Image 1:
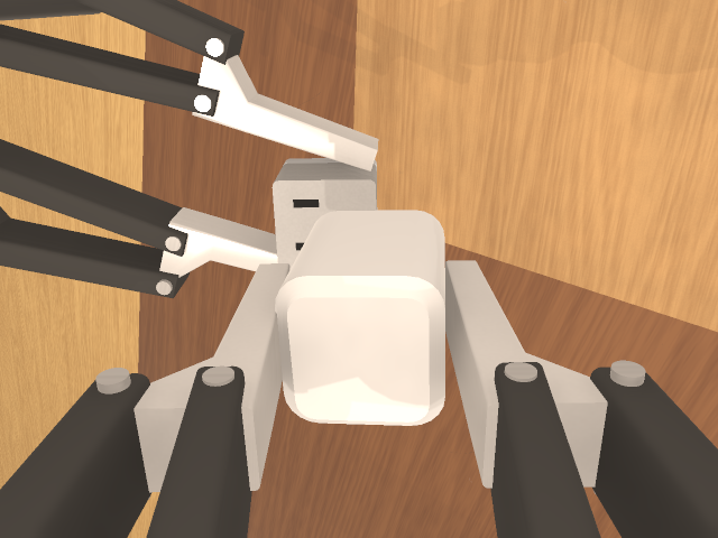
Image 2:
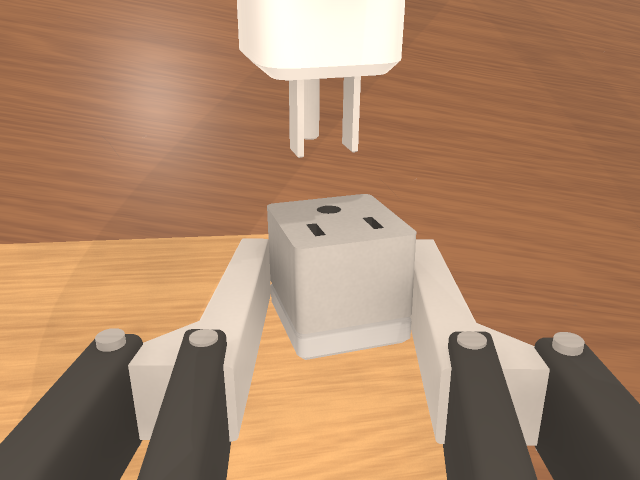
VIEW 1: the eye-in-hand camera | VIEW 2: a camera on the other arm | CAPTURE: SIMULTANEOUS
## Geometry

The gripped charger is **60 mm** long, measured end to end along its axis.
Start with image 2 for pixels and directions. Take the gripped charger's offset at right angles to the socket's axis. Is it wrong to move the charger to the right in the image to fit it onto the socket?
No

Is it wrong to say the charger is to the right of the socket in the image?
Yes

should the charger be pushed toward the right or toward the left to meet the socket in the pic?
toward the right

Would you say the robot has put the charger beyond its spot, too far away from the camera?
Yes

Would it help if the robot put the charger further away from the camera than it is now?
No

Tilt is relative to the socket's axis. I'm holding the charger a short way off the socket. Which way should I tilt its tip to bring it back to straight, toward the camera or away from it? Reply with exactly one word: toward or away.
toward
